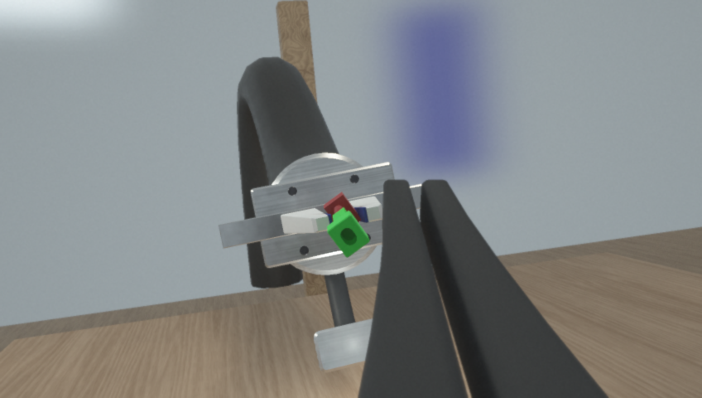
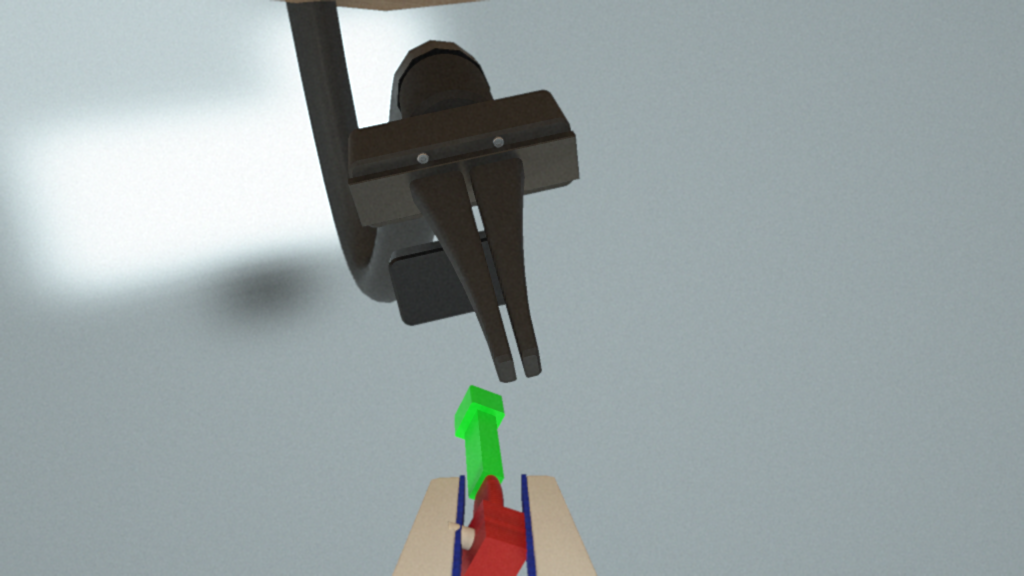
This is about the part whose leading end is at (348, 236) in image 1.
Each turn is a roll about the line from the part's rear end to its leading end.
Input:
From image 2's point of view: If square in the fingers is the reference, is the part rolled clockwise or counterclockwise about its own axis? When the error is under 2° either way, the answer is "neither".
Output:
Clockwise
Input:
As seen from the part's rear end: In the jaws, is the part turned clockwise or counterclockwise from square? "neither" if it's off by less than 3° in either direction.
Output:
Clockwise
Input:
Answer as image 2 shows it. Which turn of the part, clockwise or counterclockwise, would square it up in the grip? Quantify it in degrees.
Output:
Counterclockwise, 26°
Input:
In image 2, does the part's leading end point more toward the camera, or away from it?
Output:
Away
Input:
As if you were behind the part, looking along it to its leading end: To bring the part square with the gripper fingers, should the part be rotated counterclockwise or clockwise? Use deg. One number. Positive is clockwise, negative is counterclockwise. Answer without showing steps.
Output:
-26
